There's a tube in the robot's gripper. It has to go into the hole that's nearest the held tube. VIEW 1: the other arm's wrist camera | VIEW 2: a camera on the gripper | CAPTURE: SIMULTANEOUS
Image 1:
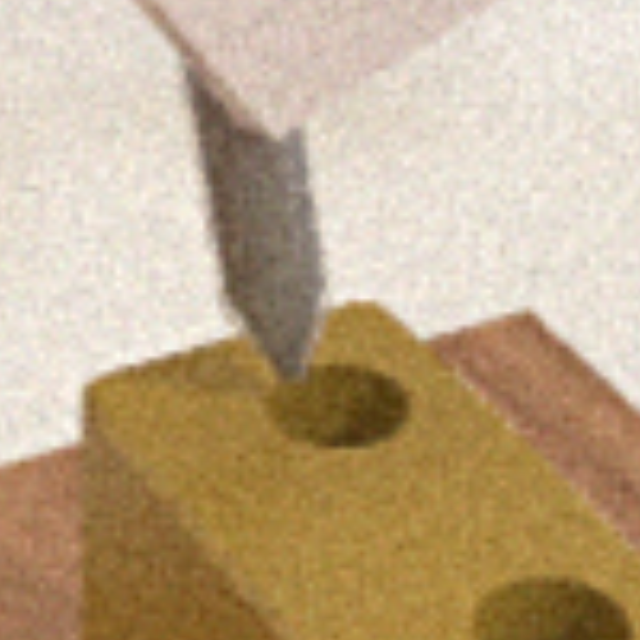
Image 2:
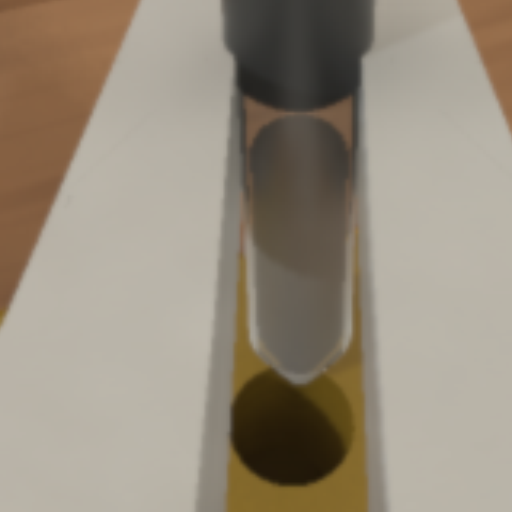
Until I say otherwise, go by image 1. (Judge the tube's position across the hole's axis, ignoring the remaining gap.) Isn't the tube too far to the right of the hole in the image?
No
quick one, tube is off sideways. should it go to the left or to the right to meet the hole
to the right
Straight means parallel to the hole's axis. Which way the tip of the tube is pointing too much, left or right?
It points too much to the right.
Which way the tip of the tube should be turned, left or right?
It should be turned to the left.
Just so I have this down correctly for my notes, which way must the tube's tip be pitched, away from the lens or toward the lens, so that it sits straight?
Toward
